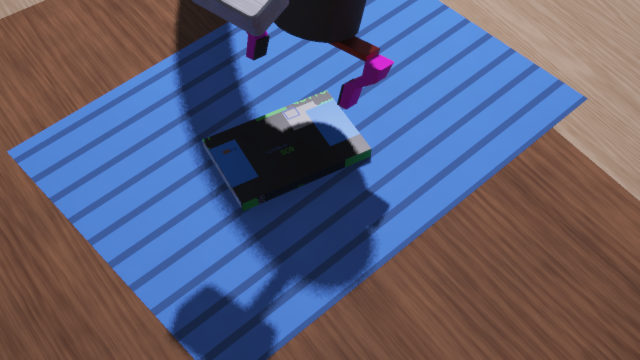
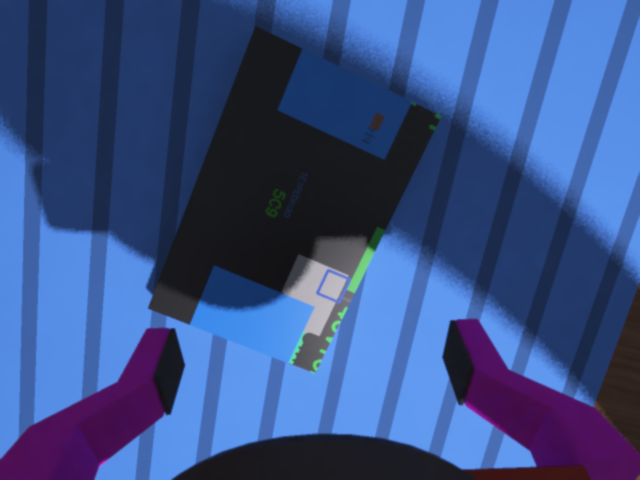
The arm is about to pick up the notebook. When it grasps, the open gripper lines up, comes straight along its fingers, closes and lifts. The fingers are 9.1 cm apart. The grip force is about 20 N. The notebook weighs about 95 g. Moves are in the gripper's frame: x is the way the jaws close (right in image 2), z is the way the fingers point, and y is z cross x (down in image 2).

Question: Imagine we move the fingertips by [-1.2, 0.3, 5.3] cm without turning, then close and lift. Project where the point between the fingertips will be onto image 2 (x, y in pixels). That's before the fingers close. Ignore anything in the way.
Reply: [285, 259]

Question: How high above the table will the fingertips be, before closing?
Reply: 0.8 cm

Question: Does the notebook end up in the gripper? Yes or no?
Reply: No
